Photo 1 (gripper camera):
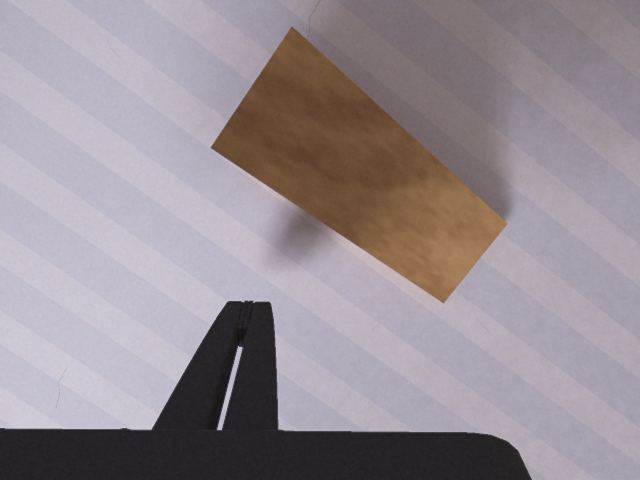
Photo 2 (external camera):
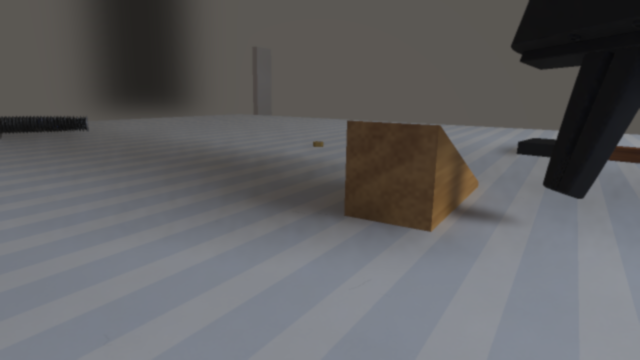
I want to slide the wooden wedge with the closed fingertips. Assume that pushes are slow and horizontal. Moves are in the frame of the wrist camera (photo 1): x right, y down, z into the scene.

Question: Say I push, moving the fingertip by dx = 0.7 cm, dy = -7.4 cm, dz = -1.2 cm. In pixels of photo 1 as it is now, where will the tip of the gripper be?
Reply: (264, 99)

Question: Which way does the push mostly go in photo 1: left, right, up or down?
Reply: up

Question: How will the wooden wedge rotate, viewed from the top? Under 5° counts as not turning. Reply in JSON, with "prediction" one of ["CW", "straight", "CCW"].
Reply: {"prediction": "CW"}

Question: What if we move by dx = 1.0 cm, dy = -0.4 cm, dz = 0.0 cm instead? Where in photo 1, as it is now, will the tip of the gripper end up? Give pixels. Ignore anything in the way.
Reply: (275, 298)
